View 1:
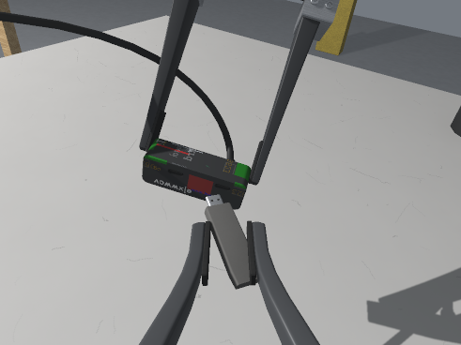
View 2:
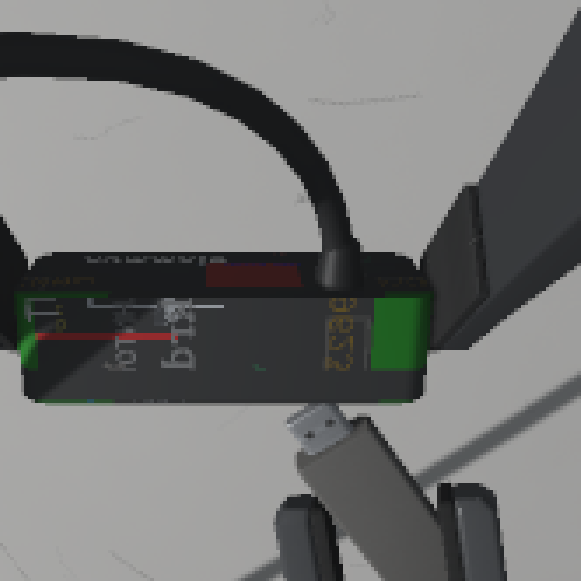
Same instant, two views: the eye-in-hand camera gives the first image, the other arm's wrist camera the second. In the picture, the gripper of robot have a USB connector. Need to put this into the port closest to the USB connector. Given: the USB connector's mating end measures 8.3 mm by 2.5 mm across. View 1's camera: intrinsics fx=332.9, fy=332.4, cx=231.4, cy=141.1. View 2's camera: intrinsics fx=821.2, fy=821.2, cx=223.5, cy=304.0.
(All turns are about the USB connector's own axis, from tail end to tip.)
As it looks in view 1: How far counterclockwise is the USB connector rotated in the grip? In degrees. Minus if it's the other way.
-14
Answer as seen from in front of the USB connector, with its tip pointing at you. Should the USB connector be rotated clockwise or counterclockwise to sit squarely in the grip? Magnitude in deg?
Clockwise, 14°
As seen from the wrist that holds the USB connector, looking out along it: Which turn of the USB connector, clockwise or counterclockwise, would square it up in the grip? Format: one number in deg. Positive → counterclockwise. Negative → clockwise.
14
